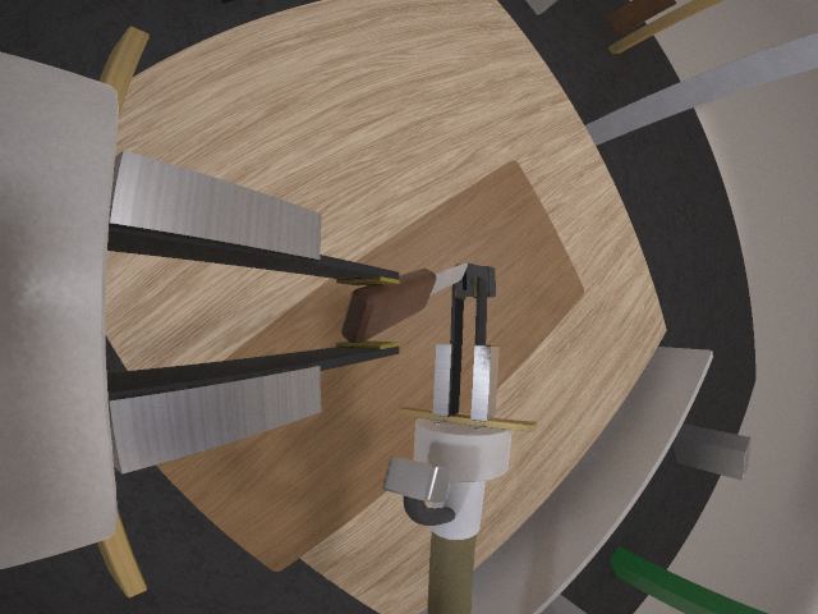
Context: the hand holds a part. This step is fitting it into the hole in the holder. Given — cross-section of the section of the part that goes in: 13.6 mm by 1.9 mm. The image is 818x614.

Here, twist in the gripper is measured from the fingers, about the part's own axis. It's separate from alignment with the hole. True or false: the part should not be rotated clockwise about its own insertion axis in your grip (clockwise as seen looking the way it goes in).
True
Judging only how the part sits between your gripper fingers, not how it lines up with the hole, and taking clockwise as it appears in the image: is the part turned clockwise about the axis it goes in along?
Yes
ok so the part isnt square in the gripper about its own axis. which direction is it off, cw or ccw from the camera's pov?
cw
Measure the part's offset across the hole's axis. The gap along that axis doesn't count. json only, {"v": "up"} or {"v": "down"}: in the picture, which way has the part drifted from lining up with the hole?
{"v": "up"}
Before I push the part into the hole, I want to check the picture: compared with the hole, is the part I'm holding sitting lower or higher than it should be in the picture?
higher
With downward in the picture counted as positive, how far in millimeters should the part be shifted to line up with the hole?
+7.0 mm
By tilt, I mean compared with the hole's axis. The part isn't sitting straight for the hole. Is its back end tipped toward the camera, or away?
Toward
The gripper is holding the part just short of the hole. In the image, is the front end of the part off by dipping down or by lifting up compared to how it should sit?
up
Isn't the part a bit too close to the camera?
Yes
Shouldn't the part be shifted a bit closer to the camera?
No
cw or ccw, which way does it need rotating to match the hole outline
ccw
